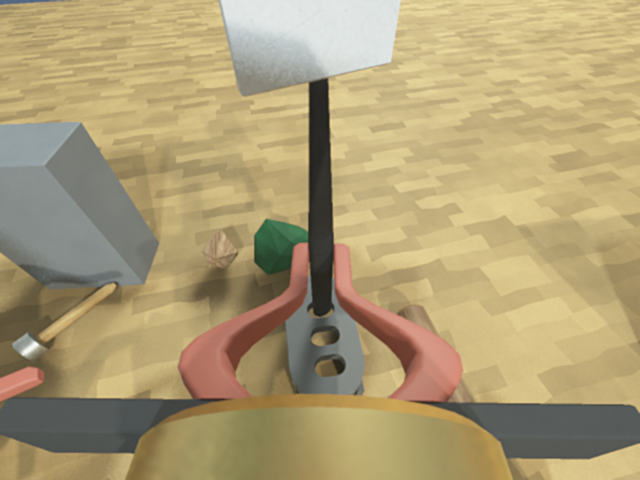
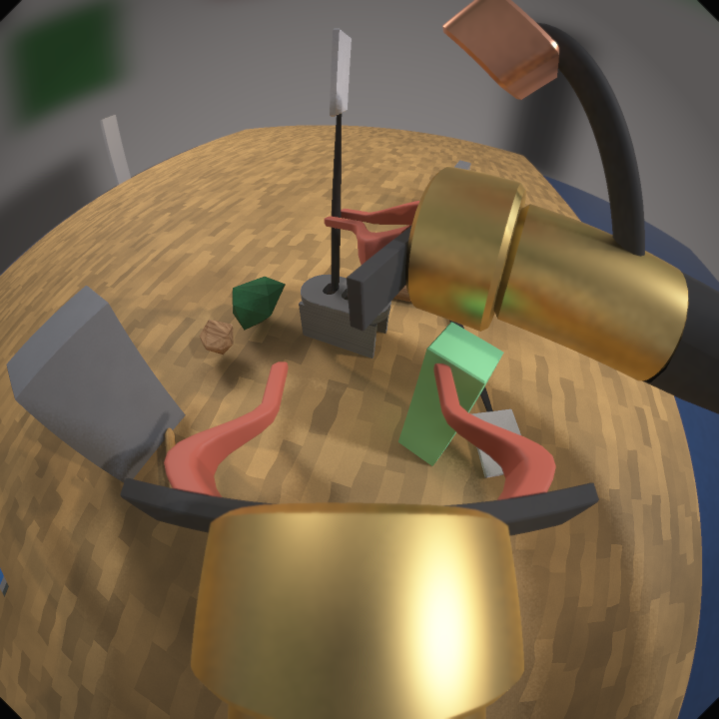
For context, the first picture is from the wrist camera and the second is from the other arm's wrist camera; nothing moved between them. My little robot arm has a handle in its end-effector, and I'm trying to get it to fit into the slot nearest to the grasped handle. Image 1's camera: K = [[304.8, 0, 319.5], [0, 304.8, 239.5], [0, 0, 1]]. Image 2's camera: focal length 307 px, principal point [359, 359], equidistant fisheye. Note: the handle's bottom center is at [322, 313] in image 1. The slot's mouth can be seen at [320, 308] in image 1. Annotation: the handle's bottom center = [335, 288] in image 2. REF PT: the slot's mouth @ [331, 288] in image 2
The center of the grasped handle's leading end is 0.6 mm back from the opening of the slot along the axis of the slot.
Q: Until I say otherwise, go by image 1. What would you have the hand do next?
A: Tilt the handle's back end 2° away from the viewer, pivoting on its bottom. Turn it 16° clockwise, as seen from its back end. Move the handle 2.6 mm away from the viewer. Then slide it straight in.
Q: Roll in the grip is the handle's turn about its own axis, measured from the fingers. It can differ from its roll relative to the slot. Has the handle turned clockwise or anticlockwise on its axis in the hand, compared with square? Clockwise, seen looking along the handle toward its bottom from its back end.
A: anticlockwise
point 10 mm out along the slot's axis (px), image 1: [320, 298]
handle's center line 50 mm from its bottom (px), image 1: [321, 250]
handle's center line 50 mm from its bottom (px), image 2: [336, 216]
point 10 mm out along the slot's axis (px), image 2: [330, 275]
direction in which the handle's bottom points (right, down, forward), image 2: [-0.06, 0.62, 0.79]
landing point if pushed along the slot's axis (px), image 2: [335, 289]
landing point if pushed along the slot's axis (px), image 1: [322, 313]
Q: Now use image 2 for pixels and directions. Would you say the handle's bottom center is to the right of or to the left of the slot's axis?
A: right
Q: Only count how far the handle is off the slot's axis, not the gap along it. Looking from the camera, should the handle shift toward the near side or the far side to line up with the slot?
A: Far side
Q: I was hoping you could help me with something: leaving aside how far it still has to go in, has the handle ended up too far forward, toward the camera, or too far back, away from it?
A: forward
